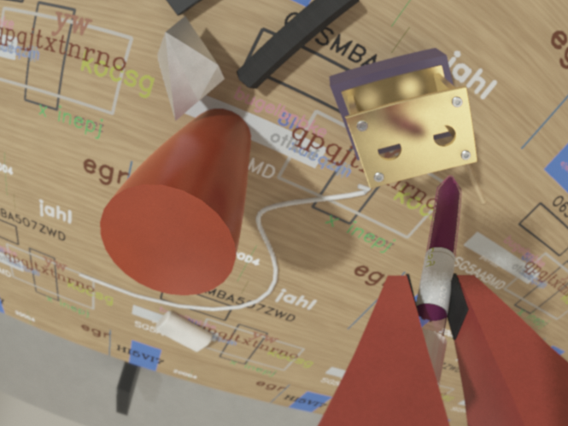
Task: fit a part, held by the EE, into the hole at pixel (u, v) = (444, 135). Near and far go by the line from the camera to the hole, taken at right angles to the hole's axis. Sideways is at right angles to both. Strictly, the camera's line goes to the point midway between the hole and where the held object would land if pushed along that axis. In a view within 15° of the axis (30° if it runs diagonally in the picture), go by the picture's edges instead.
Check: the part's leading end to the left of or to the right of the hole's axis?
left
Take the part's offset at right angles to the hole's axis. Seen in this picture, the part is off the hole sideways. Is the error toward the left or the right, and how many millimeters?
Toward the left, 6.9 mm
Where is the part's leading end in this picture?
(450, 177)
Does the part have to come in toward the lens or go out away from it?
in
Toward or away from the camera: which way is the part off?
Away from the camera
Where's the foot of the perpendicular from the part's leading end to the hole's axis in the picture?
(459, 158)
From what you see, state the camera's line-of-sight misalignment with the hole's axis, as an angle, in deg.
29.2°
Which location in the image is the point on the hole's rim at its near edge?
(438, 126)
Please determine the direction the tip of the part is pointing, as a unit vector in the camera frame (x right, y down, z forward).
[0.30, -0.82, 0.49]
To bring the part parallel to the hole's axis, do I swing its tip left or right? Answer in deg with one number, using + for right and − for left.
-20.9
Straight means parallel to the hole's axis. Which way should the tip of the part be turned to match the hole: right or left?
Left
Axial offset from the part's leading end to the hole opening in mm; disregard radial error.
21.0 mm
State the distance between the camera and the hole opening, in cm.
16.4 cm
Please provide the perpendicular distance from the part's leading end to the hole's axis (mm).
9.1 mm
